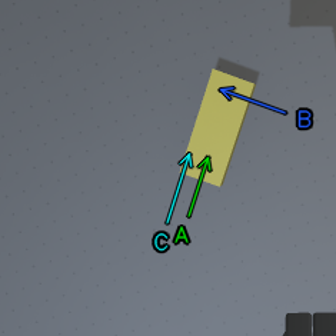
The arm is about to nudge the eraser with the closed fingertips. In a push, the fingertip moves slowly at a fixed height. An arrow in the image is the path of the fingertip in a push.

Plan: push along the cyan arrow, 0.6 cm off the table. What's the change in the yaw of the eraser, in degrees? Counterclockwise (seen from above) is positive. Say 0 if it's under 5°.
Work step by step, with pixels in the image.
The push goes from (167, 223) to (189, 154).
In the image, it goes mostly up.
The center of mass is at (217, 128).
The push's line passes left of the center of mass.
Pushing up, left of the center of mass, turns it clockwise.
Answer: -9
